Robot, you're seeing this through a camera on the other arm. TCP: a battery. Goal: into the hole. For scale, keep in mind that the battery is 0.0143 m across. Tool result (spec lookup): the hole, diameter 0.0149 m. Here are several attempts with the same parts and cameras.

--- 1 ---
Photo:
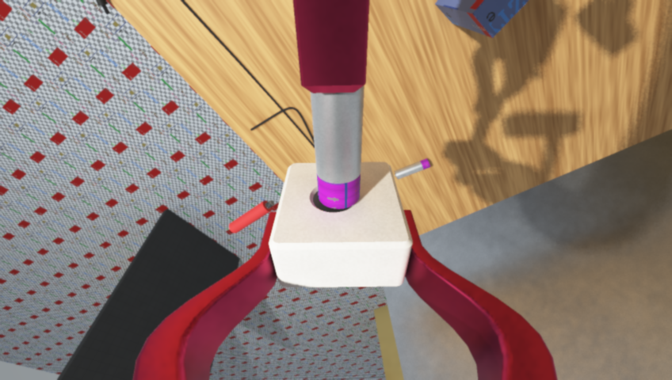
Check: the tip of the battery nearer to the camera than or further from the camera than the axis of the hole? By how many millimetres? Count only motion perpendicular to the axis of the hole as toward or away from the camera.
0.7 mm nearer
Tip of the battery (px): [339, 195]
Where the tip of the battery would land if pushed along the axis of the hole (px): [339, 197]

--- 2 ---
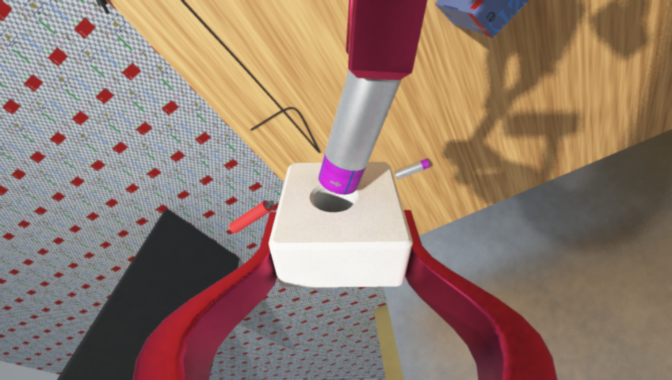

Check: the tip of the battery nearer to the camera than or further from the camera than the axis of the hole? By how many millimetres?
2.8 mm further
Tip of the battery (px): [337, 181]
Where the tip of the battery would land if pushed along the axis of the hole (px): [338, 190]

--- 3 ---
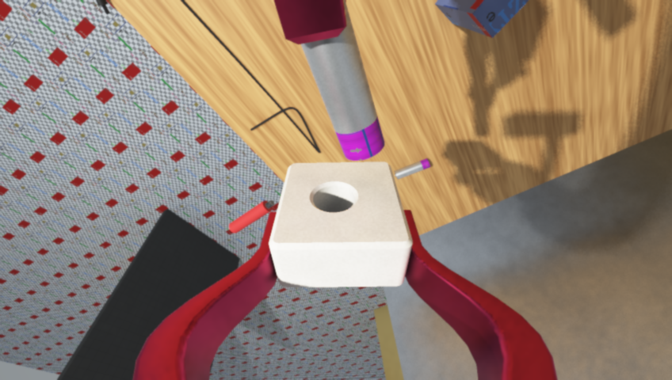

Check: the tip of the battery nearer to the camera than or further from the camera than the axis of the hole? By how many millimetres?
8.8 mm further
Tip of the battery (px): [364, 149]
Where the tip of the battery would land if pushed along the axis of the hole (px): [362, 181]

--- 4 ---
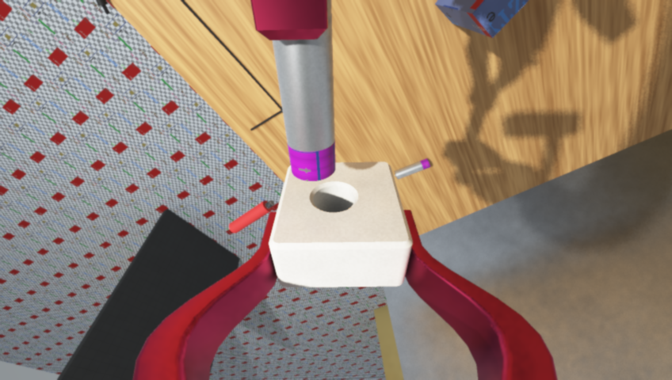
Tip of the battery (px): [313, 169]
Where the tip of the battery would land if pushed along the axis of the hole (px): [316, 196]

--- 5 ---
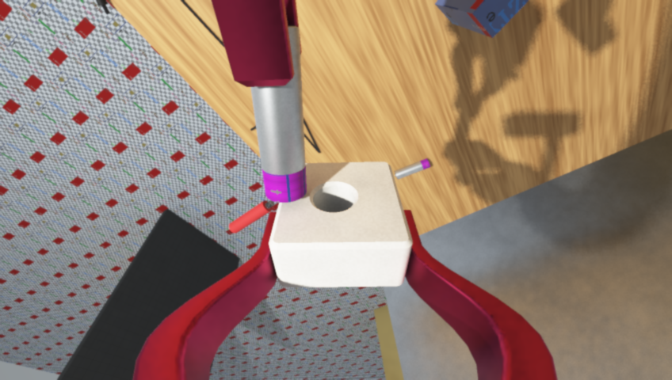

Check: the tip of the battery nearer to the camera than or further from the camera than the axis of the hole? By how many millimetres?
3.2 mm further
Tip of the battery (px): [286, 192]
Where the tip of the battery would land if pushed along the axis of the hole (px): [286, 195]

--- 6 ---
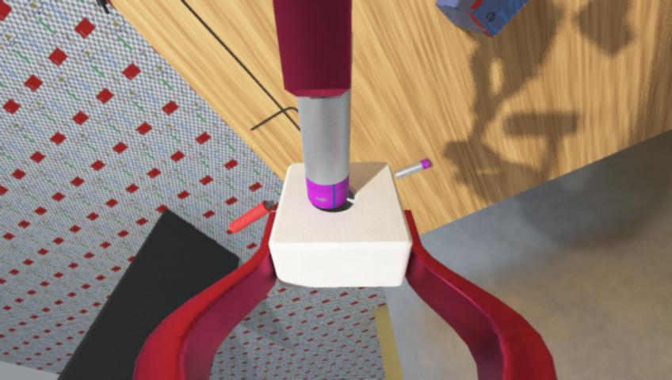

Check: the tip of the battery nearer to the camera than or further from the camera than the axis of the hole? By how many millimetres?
0.2 mm further
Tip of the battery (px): [328, 194]
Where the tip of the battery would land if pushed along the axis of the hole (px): [328, 195]

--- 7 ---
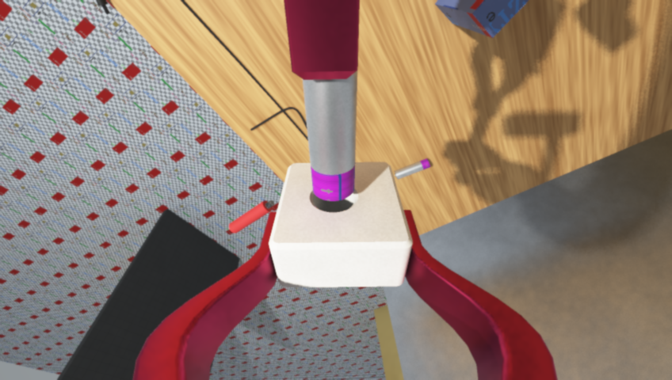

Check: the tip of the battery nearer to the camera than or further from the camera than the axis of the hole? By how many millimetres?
0.0 mm
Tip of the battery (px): [333, 188]
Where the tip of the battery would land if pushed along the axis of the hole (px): [333, 196]

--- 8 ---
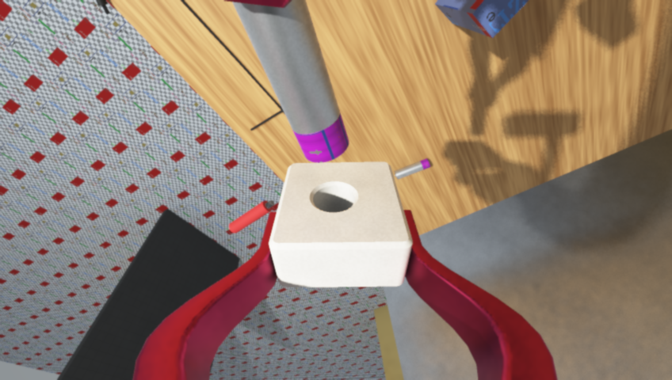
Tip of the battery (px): [326, 148]
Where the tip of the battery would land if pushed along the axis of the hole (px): [329, 196]
